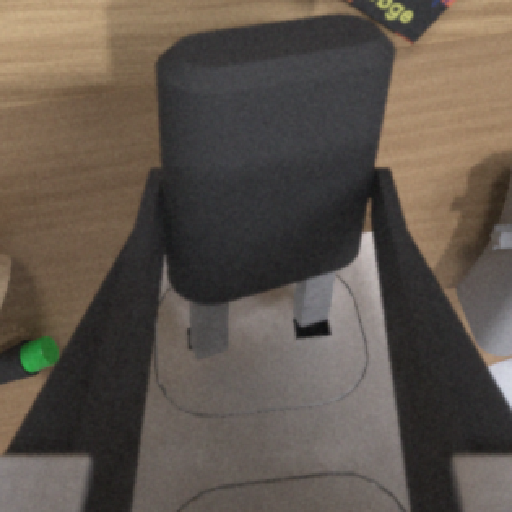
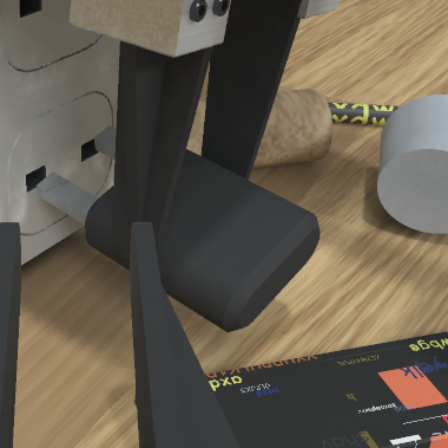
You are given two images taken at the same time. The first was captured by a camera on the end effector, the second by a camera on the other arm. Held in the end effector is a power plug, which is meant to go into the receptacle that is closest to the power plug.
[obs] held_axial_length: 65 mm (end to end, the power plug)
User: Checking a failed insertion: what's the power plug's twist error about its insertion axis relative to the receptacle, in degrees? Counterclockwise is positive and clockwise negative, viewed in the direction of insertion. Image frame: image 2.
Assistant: 16°
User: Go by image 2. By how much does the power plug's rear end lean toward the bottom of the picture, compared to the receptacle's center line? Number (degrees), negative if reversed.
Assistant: 7
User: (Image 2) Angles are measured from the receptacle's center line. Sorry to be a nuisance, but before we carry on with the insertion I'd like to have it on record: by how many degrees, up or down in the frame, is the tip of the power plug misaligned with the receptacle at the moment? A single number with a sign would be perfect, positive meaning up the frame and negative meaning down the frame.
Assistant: +7°
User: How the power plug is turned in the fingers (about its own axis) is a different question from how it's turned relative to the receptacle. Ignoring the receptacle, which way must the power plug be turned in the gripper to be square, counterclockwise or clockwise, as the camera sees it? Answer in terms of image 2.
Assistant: It must be turned clockwise in the gripper.
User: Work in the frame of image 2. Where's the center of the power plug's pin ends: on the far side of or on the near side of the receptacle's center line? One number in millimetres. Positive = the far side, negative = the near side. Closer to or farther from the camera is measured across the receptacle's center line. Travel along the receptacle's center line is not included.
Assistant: -1.4
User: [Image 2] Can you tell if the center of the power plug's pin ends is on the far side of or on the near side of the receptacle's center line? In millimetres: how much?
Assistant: 1.4 mm to the near side
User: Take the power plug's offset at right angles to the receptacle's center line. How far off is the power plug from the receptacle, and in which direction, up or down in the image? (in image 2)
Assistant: 1.9 mm up
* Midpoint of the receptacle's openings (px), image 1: [259, 331]
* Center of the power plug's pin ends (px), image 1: [261, 332]
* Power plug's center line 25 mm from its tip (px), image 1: [267, 241]
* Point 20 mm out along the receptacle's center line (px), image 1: [259, 271]
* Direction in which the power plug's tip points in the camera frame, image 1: [-0.05, 0.81, 0.59]
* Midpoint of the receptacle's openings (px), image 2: [63, 163]
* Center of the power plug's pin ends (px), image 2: [73, 159]
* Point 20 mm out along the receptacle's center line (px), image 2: [122, 187]
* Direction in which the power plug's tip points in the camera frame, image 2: [-0.72, -0.43, 0.54]
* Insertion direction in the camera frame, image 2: [-0.76, -0.33, 0.56]
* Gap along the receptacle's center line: 3.5 mm
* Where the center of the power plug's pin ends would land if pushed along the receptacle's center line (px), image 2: [63, 155]
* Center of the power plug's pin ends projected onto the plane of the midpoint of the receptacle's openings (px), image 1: [261, 342]
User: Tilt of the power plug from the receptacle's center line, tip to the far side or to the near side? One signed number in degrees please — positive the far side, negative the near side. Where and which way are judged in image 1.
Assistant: -6
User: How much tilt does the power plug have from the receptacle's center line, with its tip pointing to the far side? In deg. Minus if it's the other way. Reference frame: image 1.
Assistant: -6
